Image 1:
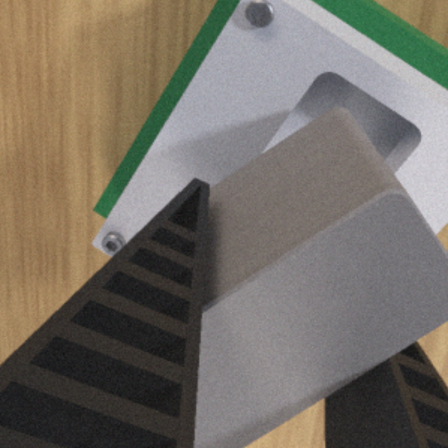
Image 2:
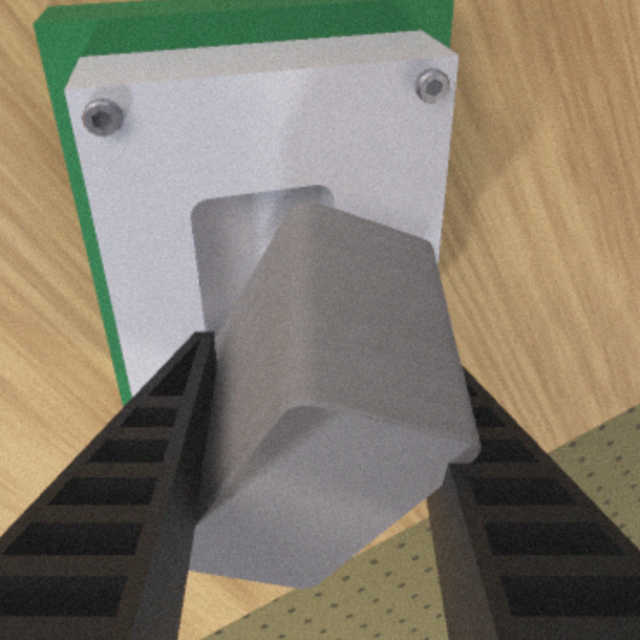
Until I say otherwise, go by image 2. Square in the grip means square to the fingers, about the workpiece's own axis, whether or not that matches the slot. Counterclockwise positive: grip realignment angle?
+24.2°
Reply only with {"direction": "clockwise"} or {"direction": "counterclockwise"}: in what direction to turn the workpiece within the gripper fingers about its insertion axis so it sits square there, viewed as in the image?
{"direction": "counterclockwise"}
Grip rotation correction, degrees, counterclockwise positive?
+24.2°
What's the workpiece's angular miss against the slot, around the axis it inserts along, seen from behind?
24.2 degrees clockwise
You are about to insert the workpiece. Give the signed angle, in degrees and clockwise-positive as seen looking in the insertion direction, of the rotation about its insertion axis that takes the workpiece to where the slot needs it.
-24.2°
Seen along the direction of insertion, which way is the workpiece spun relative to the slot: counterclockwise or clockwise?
It's spun clockwise.
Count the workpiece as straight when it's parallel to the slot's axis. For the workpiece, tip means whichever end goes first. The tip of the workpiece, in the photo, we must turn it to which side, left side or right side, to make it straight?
left
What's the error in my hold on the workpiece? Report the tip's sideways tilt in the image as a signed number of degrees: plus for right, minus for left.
13.7°
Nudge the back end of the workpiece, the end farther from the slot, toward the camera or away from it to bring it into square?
Toward the camera
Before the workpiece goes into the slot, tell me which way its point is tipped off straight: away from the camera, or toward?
Toward
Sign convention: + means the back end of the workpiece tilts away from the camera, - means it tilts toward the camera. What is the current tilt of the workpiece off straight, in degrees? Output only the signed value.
+7.5
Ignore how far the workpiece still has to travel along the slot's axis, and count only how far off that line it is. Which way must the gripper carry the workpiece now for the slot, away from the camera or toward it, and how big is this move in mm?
Away from the camera, 4.6 mm.
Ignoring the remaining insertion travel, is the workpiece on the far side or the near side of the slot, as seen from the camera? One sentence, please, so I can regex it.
It is on the near side.
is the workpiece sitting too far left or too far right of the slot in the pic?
too far right
